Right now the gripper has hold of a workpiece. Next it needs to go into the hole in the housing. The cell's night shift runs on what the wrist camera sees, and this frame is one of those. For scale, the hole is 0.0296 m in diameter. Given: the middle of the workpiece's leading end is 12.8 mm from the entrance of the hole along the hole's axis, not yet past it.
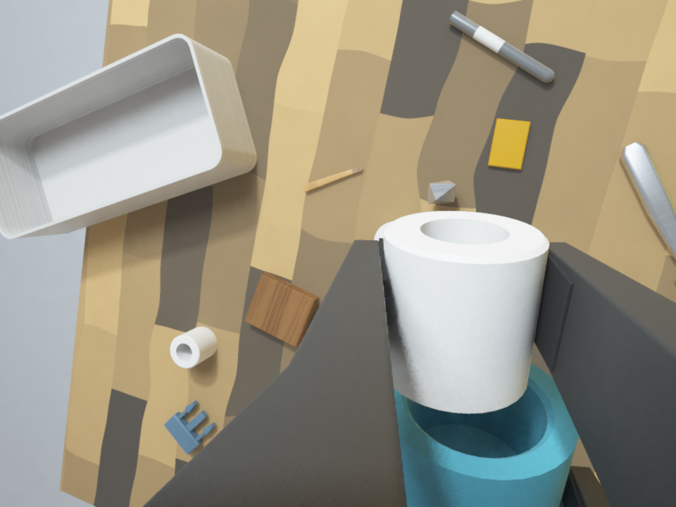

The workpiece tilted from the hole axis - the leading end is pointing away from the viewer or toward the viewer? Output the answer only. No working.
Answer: Toward

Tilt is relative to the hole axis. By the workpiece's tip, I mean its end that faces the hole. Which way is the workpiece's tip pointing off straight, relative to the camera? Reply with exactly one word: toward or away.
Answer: toward

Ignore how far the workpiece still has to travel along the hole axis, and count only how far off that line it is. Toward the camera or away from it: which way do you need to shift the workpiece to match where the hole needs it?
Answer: Away

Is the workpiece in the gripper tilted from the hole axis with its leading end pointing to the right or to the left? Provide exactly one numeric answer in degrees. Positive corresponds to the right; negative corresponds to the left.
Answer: +1
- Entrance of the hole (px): (475, 399)
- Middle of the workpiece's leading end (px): (451, 366)
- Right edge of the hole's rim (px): (548, 414)
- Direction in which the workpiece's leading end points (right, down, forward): [0.01, 0.94, 0.34]
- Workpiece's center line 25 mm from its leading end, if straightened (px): (465, 251)
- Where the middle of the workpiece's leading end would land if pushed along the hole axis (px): (445, 415)
